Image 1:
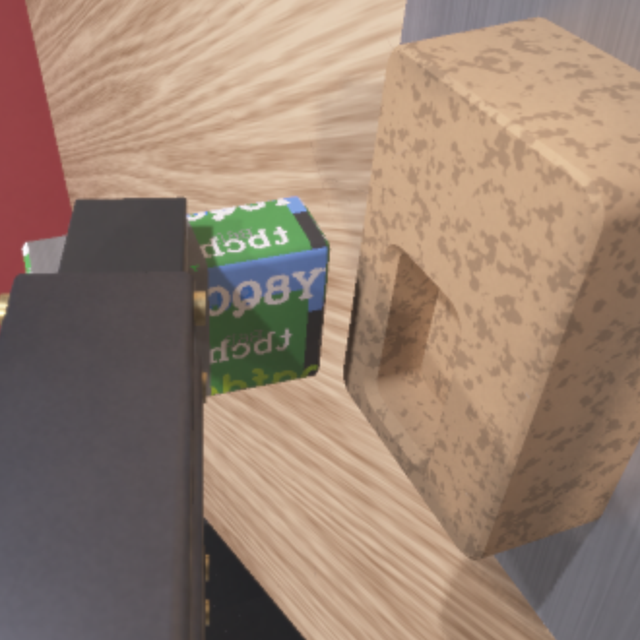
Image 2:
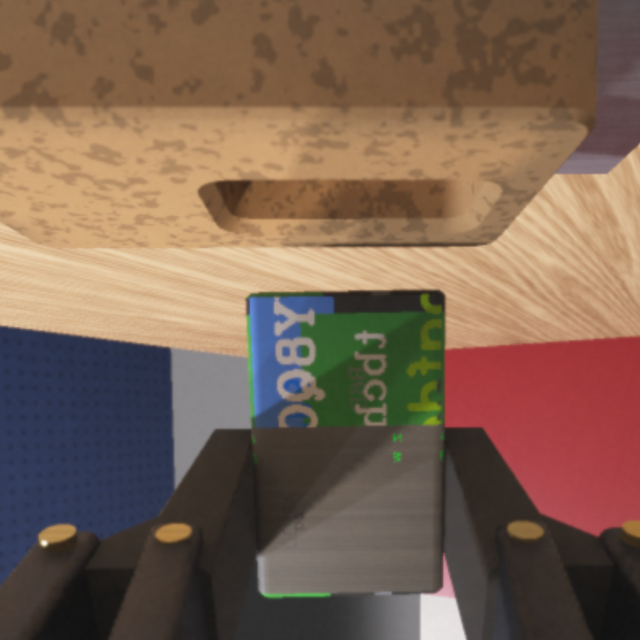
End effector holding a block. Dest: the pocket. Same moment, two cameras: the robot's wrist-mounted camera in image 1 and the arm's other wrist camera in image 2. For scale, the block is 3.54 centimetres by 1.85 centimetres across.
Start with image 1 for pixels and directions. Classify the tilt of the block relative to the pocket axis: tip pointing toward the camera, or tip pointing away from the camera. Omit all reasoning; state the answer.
Toward
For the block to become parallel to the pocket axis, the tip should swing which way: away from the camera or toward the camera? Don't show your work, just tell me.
Away
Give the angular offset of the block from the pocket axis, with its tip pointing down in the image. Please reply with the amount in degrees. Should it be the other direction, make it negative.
4
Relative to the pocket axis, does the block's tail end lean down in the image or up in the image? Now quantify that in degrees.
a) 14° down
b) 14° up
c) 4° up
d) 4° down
c
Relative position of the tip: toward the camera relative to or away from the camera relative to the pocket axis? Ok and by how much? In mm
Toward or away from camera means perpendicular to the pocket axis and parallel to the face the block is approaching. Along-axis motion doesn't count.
Away, 17.0 mm
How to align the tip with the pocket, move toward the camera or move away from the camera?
Toward
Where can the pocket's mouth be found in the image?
(406, 360)
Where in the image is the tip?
(310, 287)
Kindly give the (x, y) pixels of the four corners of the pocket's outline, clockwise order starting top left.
(391, 247), (457, 319), (420, 465), (366, 391)
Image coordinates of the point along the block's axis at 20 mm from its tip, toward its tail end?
(215, 305)
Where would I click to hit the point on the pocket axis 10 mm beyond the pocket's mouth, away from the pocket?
(357, 373)
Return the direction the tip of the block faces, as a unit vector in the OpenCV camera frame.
[0.98, -0.18, 0.10]
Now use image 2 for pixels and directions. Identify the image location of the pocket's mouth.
(349, 210)
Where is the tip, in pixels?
(345, 294)
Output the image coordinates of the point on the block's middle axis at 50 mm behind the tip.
(350, 551)
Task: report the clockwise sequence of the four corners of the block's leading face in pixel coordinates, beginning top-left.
(249, 292), (441, 288), (429, 296), (261, 299)
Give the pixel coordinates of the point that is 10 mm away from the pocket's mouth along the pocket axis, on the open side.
(350, 279)
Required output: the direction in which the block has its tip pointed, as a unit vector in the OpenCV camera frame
[-0.02, -0.98, -0.18]
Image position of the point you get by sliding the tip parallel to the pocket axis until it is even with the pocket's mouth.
(345, 254)
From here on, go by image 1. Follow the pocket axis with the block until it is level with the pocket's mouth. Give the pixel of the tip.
(342, 279)
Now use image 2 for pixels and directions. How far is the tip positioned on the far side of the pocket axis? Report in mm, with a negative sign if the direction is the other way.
25.0
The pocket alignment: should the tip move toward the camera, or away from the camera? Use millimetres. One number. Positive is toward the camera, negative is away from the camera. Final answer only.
25.0
